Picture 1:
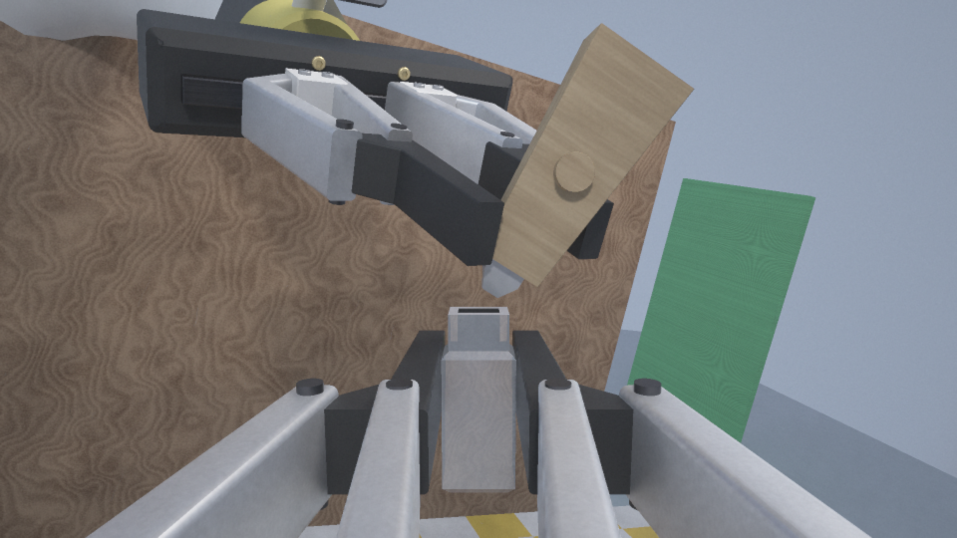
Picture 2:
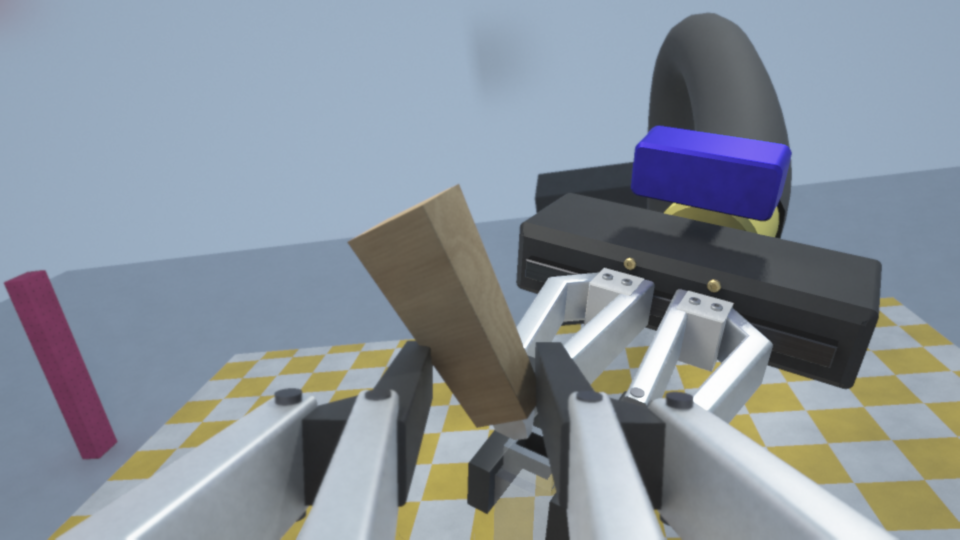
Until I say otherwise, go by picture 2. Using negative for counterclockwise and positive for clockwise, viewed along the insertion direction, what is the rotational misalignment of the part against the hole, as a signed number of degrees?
-5°

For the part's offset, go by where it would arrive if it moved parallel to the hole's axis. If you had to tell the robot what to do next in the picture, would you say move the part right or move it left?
I'd say move it right.

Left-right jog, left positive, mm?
-4 mm

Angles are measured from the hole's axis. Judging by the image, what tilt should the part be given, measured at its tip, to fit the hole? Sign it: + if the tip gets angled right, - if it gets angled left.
-29°

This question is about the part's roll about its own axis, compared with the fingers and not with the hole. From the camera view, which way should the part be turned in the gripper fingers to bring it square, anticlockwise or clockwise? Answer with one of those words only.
anticlockwise

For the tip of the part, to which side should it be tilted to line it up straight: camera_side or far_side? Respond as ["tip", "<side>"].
["tip", "far_side"]

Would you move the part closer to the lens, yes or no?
No

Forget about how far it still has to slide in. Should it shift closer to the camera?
No
